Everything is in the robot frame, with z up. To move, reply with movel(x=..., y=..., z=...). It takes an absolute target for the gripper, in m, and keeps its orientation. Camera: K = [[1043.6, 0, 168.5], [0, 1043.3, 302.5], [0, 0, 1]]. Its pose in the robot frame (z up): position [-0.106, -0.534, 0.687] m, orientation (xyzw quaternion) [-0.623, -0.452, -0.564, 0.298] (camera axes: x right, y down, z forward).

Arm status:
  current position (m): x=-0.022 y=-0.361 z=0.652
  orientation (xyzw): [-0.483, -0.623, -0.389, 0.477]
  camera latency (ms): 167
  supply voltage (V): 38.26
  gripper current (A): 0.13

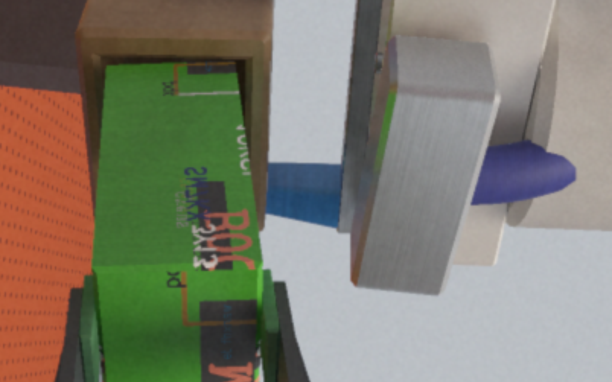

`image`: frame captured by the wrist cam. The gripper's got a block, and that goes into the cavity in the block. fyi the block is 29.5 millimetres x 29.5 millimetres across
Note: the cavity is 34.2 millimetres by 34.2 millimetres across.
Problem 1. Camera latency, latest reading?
167 ms

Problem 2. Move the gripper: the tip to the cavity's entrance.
movel(x=-0.020, y=-0.358, z=0.652)
